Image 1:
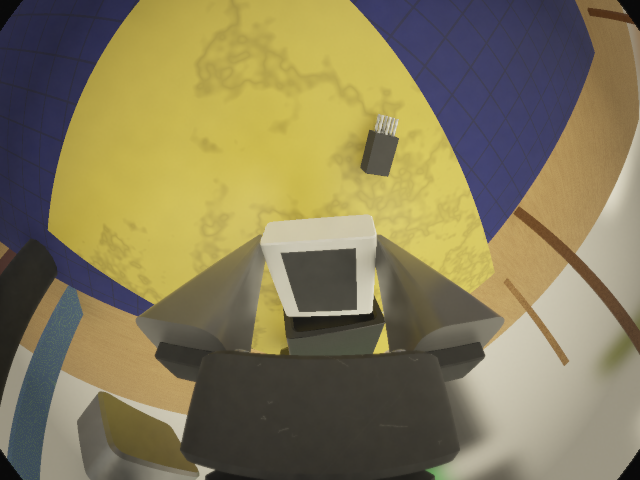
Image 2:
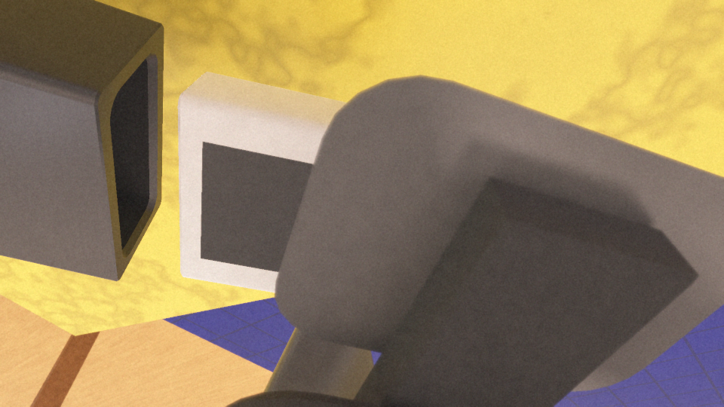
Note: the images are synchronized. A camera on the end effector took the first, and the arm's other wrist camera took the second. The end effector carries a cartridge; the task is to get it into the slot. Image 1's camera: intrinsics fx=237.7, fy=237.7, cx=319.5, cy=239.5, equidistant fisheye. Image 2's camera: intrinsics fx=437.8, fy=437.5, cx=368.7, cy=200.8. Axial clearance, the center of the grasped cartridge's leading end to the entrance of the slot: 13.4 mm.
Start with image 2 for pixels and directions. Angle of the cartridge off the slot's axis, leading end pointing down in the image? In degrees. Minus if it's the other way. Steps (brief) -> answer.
Leading end at (192, 180)
20 mm back along its center line: (277, 196)
If it were straight, that would be at (276, 203)
The difference has a component of 6.7 px up in the image
At about 4.15 px/mm, that's 6.7 / 4.15 = 1.6 mm
Its back end leans asin(1.6 / 20) = 5° that way, so its leading end points down in the image
=> 5

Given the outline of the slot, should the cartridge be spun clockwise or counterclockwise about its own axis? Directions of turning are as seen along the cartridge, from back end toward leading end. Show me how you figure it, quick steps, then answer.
Across its leading end, its midline runs from (192, 256) to (192, 83)
Matched to the slot, that would run from (199, 241) to (182, 95)
So it's rolled about 13° clockwise
=> counterclockwise

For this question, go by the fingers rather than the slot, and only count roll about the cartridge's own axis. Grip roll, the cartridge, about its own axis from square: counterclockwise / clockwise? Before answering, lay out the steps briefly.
Across its leading end, its midline runs from (192, 256) to (192, 83)
Square in the fingers, that would run from (193, 253) to (190, 85)
So it's rolled about 3° clockwise
=> clockwise

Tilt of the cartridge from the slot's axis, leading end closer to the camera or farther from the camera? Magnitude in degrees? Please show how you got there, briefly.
If it were straight, the cartridge would be seen about 80° from end-on
It's seen about 74° from end-on
Its back end leans 80 - 74 = 6° closer to the camera, so its leading end points farther from the camera
=> farther, 6°

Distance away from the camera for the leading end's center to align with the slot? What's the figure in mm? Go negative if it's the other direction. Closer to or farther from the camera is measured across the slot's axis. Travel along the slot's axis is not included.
5.1

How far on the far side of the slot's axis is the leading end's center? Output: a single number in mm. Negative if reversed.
-5.1
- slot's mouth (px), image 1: (333, 312)
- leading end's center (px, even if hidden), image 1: (328, 303)
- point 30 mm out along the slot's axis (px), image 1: (335, 278)
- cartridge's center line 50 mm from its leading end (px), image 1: (317, 233)
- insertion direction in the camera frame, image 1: [-0.01, 0.81, 0.59]
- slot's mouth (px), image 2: (138, 166)
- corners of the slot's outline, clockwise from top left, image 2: (154, 53), (155, 204), (125, 257), (112, 104)
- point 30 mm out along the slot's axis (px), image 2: (262, 200)
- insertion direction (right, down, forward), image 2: [-0.94, -0.27, -0.20]
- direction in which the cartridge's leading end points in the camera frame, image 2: [-0.98, -0.19, -0.10]
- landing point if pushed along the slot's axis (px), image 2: (132, 163)
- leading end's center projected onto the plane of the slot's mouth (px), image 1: (328, 317)

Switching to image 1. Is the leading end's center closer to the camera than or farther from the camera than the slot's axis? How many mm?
closer, 4.2 mm

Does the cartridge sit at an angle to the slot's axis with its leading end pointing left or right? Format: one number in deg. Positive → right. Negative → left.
7
